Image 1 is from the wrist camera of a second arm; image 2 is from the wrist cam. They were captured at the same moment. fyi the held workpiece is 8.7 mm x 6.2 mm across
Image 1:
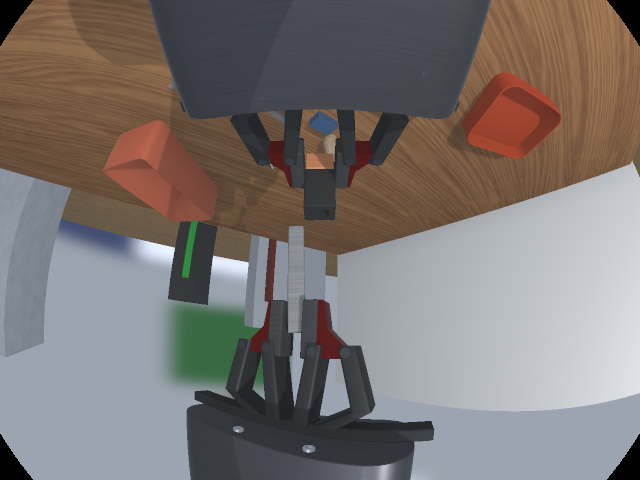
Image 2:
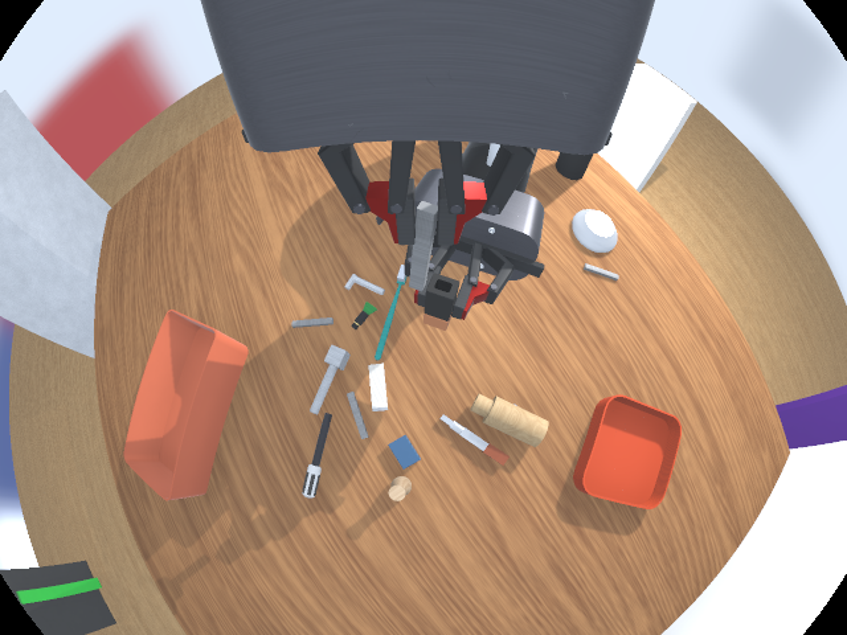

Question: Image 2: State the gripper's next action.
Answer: Tilt the held workpiece's back end 3° to the left, pivoting on its tip. Move the held workpiece 15.5 mm to the right and 5.1 mm further from the camera. Then guide it straight in.
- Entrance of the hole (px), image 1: (319, 213)
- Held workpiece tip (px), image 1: (296, 229)
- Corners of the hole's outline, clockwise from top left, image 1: (310, 209), (328, 209), (328, 217), (311, 217)
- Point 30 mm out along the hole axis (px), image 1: (319, 263)
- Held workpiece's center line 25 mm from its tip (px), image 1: (296, 268)
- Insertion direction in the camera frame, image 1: [0.00, -0.89, 0.45]
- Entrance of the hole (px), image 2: (443, 285)
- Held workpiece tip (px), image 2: (417, 285)
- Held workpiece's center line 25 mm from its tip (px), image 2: (421, 257)
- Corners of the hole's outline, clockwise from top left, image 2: (437, 278), (453, 283), (449, 293), (433, 287)
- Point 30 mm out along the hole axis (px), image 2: (448, 253)
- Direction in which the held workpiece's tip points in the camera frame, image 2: [-0.10, 0.49, 0.86]
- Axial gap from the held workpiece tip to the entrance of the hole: 4.9 mm
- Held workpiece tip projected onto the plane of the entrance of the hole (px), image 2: (417, 289)
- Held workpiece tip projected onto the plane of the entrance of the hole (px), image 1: (296, 221)
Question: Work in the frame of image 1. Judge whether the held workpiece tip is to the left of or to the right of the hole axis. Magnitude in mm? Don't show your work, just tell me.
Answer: 13.1 mm left
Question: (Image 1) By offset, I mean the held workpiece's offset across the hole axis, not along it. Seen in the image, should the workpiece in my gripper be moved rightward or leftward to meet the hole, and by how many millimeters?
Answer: Rightward, 13.1 mm
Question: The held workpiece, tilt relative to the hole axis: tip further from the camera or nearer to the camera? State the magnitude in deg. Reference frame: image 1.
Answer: 2° further
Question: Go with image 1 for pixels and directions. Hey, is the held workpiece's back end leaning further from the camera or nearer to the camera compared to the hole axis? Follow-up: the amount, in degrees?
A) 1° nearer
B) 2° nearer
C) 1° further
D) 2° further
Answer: B
